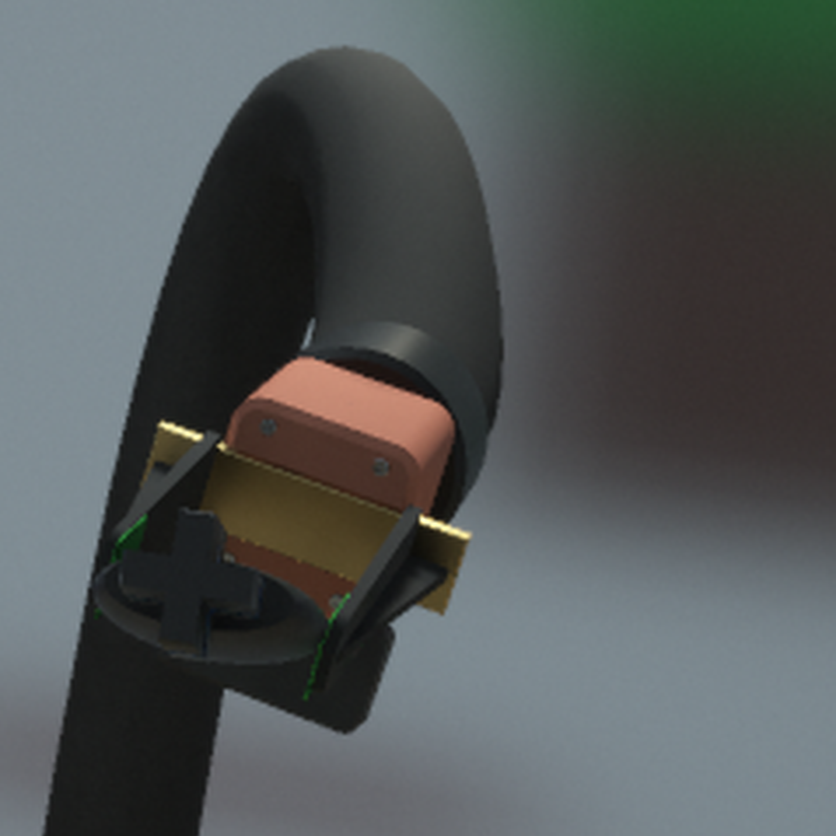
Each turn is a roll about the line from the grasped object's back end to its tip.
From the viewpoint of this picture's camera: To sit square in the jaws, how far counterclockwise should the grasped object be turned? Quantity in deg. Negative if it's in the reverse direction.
-13

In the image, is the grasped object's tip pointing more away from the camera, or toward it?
Toward

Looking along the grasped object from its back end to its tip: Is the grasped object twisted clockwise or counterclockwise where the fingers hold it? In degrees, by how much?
Clockwise, 13°

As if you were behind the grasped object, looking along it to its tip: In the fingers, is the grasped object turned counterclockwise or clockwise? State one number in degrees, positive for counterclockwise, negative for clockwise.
-13
